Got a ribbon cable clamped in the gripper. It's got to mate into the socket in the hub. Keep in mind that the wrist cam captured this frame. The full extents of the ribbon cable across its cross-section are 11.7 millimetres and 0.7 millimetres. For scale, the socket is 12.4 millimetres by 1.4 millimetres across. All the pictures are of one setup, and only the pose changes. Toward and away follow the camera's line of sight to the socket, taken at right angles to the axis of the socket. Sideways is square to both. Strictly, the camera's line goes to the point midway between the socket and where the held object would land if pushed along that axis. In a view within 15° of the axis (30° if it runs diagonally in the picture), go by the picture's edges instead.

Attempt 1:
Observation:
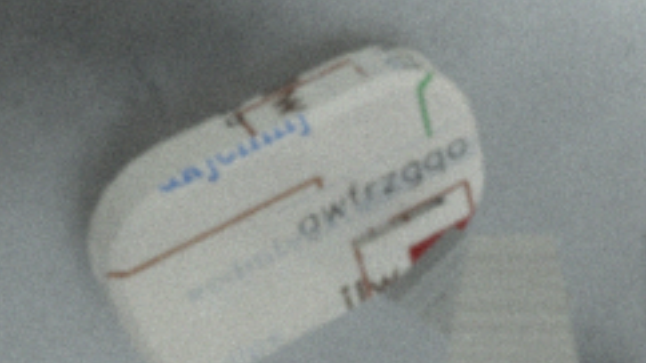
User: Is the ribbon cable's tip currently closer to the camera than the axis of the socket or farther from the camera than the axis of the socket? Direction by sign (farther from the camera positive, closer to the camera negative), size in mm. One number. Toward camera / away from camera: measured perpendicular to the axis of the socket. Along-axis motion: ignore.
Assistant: 3.2

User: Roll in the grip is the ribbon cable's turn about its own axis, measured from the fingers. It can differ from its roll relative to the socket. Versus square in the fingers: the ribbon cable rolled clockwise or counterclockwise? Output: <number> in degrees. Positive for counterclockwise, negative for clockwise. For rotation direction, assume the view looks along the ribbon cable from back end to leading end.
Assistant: 26

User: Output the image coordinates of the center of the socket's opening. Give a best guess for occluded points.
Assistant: (401, 223)

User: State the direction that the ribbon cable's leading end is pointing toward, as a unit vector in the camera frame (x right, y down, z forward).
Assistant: [-0.47, -0.26, 0.84]

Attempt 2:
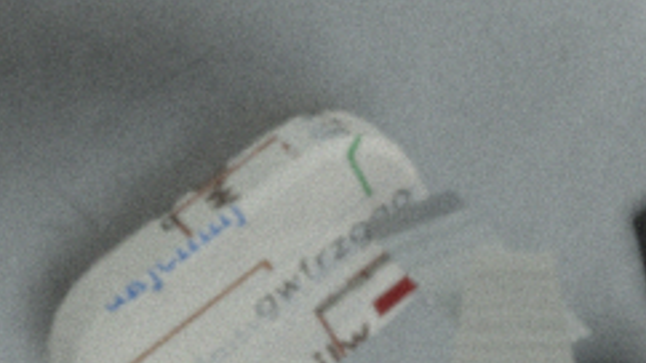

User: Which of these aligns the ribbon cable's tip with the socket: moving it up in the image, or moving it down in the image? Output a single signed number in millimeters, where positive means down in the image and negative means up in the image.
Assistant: 10.1

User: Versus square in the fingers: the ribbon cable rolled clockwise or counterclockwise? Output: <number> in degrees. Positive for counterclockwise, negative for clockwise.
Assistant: 0

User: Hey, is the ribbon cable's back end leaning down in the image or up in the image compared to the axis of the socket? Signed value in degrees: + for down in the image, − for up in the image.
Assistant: 4

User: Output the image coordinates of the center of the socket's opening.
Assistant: (360, 281)

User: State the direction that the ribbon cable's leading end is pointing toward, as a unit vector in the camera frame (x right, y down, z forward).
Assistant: [-0.53, -0.54, 0.65]

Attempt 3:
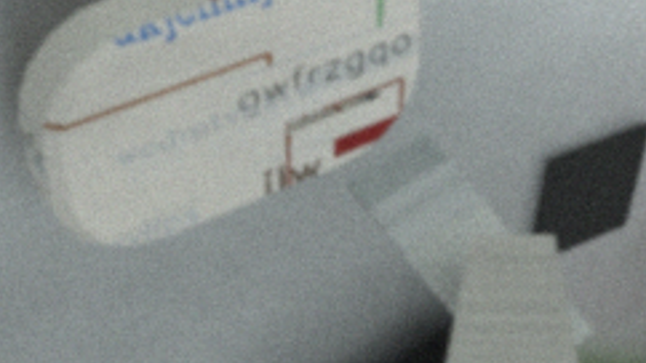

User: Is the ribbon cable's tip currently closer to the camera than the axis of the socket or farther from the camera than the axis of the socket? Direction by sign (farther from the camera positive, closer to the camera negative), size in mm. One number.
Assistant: -4.9

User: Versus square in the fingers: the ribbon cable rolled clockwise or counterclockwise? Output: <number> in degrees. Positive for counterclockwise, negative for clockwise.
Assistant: 4

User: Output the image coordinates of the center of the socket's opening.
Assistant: (334, 112)

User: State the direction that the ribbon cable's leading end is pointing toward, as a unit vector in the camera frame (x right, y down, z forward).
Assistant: [-0.64, -0.75, 0.17]

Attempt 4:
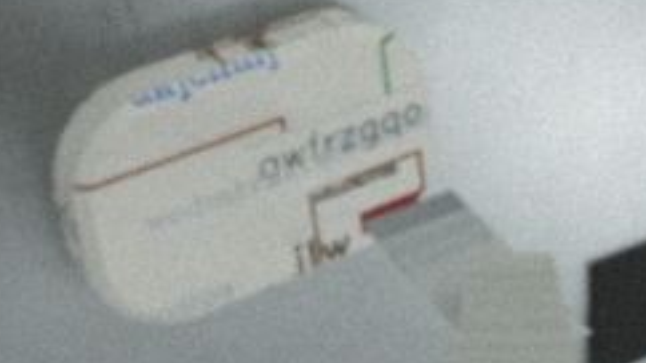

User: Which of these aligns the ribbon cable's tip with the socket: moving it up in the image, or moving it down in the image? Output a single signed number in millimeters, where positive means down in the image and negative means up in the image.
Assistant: 1.5

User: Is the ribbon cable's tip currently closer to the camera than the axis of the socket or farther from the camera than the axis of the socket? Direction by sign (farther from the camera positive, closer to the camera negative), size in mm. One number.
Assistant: -2.2

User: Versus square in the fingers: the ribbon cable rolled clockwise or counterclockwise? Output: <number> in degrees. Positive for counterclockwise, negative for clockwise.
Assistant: 0

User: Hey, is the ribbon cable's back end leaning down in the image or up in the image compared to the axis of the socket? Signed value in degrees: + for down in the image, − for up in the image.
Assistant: 7

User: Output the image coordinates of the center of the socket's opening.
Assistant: (355, 184)

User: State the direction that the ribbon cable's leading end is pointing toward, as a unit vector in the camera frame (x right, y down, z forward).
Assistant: [-0.53, -0.54, 0.65]

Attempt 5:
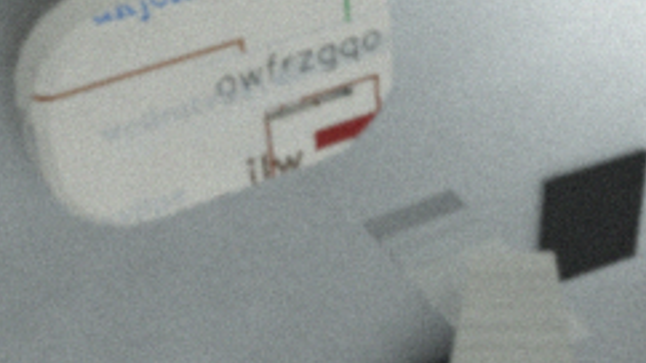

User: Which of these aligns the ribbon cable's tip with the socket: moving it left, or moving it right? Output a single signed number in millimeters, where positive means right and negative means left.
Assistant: 0.0

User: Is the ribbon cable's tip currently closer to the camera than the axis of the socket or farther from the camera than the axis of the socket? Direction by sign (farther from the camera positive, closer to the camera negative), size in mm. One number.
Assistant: 0.0

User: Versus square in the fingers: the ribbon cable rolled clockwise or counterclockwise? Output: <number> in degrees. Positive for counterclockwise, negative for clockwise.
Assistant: 0

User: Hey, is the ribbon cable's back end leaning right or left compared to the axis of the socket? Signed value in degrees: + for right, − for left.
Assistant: 0

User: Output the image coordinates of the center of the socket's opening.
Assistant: (311, 104)

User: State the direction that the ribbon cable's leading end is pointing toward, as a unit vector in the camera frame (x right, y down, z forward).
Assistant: [-0.53, -0.54, 0.65]

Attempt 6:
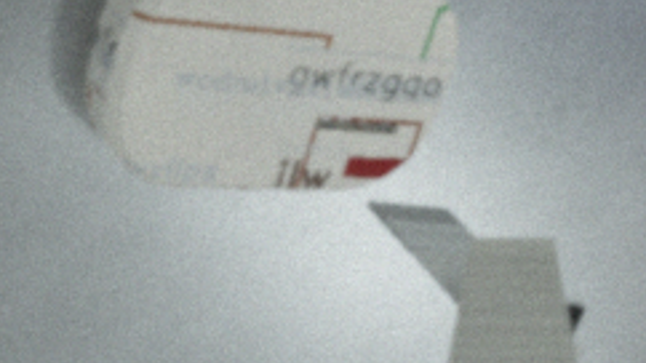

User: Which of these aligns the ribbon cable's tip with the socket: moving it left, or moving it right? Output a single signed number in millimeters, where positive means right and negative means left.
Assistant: 2.2

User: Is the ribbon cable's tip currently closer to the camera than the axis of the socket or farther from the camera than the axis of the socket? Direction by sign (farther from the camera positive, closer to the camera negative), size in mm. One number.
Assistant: -4.9

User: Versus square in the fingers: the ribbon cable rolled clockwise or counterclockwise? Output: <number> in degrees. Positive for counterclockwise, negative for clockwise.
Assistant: -28

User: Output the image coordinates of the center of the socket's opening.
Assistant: (358, 128)

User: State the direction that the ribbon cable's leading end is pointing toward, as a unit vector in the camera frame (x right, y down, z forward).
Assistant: [-0.53, -0.55, 0.65]

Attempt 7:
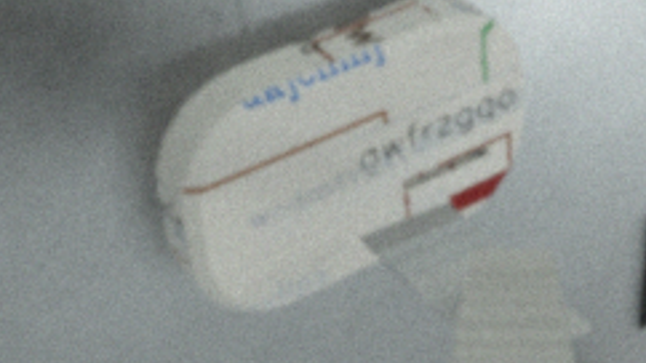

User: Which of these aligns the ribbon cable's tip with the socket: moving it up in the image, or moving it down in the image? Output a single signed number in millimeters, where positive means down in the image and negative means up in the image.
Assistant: -8.0

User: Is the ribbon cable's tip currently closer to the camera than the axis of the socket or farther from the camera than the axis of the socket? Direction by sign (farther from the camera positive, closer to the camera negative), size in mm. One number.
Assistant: -6.4

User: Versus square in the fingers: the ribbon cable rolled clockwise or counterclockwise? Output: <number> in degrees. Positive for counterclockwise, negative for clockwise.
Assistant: 0

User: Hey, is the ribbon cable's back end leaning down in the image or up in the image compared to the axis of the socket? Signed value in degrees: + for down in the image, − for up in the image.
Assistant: 0

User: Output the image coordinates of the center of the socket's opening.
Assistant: (448, 169)

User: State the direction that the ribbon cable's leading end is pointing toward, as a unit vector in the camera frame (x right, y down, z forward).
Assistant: [-0.56, -0.47, 0.68]

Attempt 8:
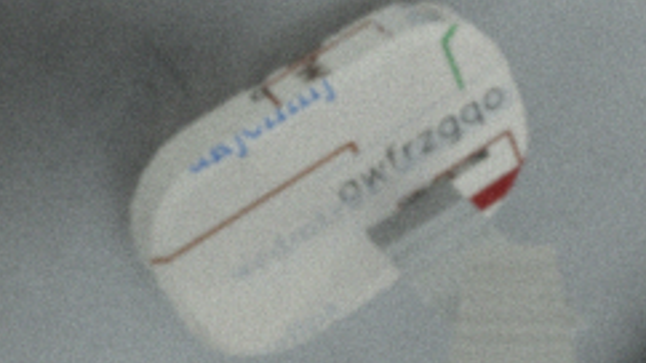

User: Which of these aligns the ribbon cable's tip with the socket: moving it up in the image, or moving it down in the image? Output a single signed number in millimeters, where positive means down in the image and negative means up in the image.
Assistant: -5.3

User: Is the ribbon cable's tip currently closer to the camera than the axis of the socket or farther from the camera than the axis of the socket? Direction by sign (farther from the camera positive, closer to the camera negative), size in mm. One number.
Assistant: -1.5

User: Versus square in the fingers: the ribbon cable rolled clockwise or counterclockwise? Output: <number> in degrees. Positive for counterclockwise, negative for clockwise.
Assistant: 14

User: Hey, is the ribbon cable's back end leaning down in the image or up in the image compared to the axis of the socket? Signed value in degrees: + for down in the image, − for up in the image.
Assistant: 1

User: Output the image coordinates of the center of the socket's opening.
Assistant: (446, 180)

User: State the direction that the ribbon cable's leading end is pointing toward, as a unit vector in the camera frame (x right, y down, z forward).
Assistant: [-0.53, -0.54, 0.65]
